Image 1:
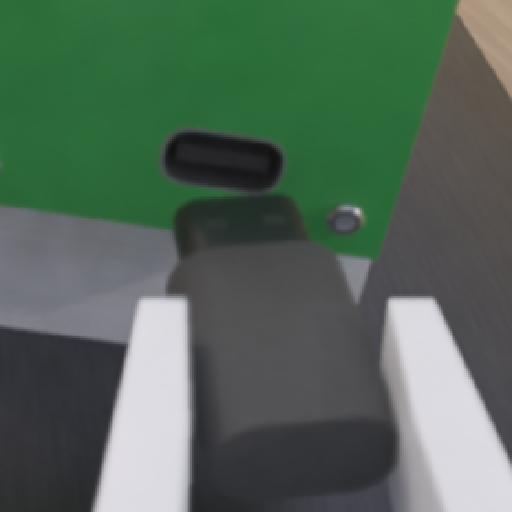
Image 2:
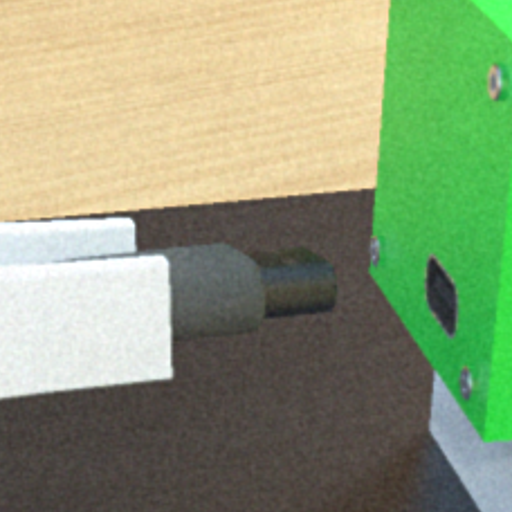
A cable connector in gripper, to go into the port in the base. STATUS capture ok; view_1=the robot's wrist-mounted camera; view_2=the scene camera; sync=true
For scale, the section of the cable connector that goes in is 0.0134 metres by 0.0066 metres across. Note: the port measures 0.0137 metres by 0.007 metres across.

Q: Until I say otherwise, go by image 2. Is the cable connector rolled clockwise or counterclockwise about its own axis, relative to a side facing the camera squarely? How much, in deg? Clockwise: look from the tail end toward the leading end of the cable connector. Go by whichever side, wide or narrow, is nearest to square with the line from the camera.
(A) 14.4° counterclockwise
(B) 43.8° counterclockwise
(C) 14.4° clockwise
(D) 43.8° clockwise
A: C

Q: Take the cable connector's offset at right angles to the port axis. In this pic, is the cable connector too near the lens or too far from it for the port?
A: Too near

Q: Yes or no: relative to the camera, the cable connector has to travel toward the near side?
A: No

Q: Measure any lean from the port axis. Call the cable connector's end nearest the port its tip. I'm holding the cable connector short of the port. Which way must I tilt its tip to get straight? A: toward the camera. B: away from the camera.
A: A

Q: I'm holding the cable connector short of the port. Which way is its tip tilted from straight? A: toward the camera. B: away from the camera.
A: B

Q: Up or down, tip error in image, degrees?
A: Up 2.9°

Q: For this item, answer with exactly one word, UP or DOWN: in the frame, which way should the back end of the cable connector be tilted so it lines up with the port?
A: UP

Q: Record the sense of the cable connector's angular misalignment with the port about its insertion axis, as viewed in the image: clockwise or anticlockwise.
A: anticlockwise

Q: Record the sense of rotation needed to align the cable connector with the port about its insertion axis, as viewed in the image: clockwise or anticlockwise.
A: clockwise

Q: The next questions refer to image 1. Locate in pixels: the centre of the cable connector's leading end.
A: (235, 220)

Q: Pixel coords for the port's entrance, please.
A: (223, 161)

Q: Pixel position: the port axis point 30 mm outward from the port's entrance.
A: (237, 323)

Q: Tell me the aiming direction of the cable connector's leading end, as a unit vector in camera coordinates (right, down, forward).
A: [-0.13, -0.53, 0.84]

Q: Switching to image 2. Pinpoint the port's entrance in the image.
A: (441, 295)

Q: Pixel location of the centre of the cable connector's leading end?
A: (317, 279)

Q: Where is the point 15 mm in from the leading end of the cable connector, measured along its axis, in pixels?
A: (205, 290)

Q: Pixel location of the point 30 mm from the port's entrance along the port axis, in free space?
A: (213, 307)

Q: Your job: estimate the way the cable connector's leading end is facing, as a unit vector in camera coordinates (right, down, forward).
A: [0.95, -0.13, 0.29]

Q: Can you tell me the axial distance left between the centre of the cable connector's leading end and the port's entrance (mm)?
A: 16.6 mm

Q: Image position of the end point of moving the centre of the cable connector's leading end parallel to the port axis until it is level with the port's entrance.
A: (443, 272)

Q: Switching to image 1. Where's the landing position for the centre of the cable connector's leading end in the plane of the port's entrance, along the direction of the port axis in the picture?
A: (227, 138)

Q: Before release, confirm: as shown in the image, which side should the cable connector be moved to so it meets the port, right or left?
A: Left

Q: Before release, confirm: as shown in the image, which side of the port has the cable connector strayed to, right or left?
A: Right
